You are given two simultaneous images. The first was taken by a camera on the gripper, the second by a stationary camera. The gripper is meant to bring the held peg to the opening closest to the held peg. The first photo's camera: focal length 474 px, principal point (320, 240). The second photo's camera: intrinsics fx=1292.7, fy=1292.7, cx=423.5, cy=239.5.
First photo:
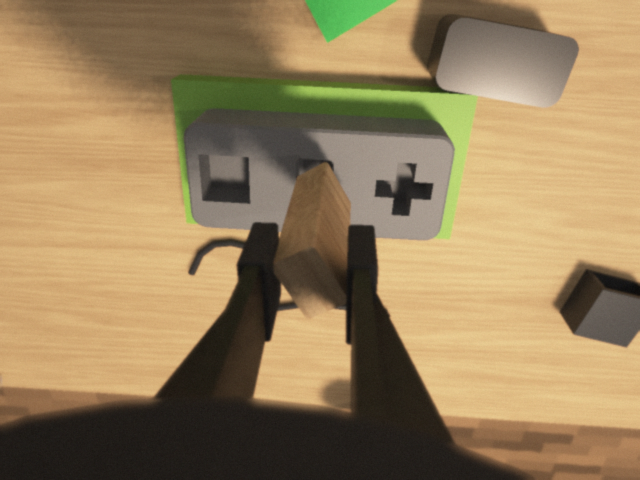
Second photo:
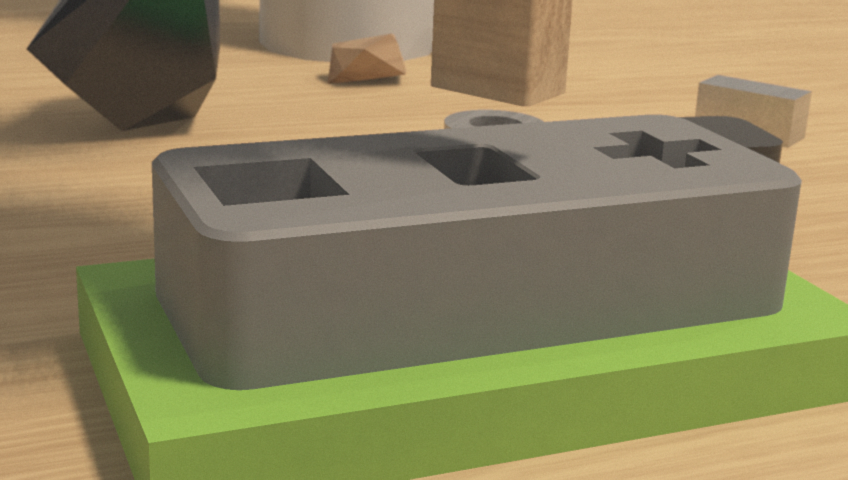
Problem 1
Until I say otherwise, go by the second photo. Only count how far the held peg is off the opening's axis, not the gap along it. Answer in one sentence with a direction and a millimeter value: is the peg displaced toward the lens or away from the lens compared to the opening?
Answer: It is displaced 4 mm away from the lens.

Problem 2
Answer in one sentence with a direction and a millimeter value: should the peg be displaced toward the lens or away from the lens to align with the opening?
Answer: It should be displaced 4 mm toward the lens.

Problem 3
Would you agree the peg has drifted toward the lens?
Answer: No

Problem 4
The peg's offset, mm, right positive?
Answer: 3 mm

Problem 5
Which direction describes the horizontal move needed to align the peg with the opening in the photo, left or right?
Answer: Left
